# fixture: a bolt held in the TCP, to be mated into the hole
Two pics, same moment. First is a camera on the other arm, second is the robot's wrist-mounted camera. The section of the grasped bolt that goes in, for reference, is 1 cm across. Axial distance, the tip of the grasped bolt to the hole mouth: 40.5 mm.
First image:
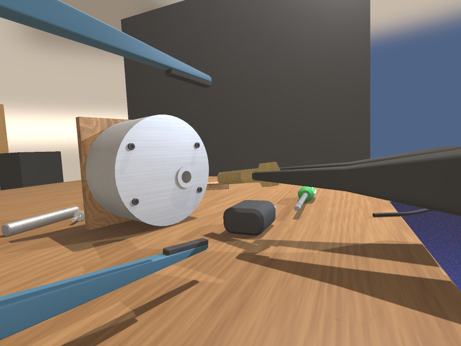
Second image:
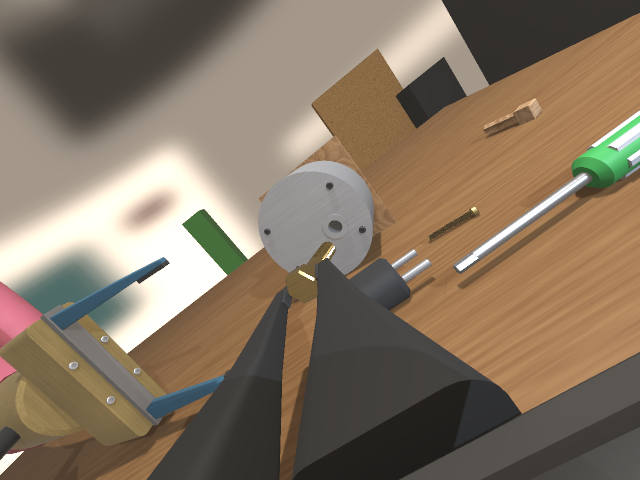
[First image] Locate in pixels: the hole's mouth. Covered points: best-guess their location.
(186, 177)
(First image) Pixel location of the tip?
(221, 178)
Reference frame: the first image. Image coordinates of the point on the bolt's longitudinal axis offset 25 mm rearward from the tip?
(245, 176)
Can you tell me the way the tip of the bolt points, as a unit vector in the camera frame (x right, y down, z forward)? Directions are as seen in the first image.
[-0.71, 0.07, 0.70]
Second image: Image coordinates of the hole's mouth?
(335, 226)
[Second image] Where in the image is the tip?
(328, 248)
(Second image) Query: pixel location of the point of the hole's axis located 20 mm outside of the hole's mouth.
(331, 237)
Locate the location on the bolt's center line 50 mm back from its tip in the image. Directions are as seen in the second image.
(301, 287)
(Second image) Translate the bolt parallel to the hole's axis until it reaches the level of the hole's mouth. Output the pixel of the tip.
(336, 225)
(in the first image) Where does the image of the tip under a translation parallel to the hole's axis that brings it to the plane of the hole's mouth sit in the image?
(188, 176)
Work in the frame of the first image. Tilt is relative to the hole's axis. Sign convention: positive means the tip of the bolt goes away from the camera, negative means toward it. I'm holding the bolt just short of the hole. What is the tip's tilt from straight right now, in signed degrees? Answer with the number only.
3
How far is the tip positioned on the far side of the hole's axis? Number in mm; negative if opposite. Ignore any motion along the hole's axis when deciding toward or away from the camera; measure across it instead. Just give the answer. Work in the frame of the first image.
2
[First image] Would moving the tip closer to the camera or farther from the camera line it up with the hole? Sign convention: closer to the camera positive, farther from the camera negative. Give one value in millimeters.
2
